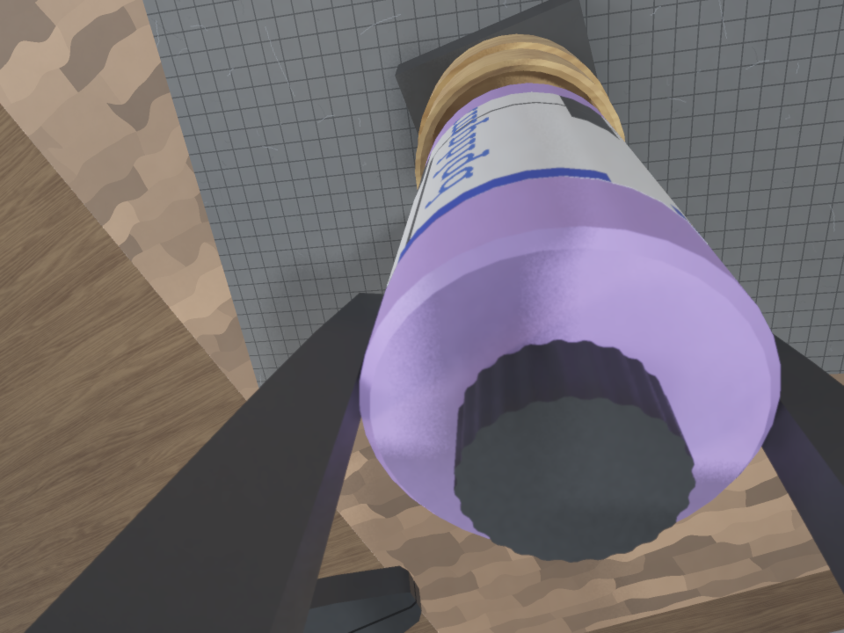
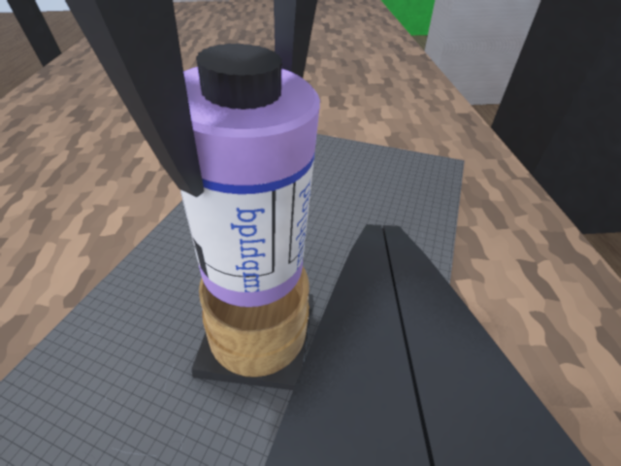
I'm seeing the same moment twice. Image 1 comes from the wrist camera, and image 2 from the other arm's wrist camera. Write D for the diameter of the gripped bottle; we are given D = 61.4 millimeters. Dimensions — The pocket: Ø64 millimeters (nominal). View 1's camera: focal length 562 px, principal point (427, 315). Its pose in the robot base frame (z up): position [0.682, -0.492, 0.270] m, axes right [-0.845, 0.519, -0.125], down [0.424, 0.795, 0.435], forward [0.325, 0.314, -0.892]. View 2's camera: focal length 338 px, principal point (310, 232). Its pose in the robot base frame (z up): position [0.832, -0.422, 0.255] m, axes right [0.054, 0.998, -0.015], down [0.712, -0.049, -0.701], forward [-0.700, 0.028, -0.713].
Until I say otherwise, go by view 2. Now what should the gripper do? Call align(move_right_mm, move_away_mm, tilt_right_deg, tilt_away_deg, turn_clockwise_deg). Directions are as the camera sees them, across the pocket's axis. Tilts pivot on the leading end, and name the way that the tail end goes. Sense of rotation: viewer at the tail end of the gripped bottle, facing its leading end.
align(0.9, -0.8, 0, 0, 0)
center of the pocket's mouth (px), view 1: (518, 171)
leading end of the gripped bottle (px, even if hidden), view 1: (521, 186)
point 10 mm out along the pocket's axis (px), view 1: (519, 181)
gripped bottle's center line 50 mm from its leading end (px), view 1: (532, 254)
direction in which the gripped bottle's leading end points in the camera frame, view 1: [0.09, -0.52, 0.85]
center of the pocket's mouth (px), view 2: (255, 284)
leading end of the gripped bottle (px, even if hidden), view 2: (252, 265)
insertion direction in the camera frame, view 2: [-0.08, 0.69, 0.72]
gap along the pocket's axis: 19.2 mm
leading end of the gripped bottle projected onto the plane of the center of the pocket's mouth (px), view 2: (253, 283)
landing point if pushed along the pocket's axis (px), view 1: (518, 168)
